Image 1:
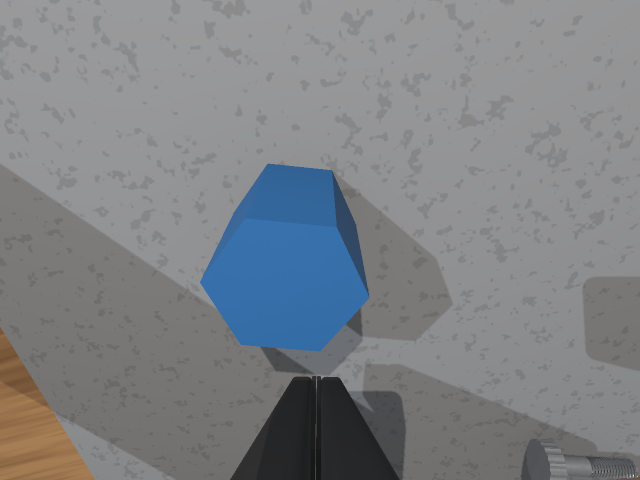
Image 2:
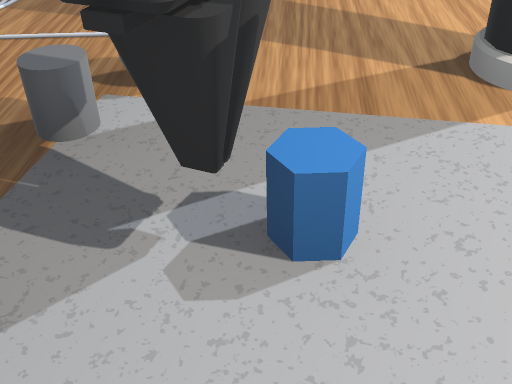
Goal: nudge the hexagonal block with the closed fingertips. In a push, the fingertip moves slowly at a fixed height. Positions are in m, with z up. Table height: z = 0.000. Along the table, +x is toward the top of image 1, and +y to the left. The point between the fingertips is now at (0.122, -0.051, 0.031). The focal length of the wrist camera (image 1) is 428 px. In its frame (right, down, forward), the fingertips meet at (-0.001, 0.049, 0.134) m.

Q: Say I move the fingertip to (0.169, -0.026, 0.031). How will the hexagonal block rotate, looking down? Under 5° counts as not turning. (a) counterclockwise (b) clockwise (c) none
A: b
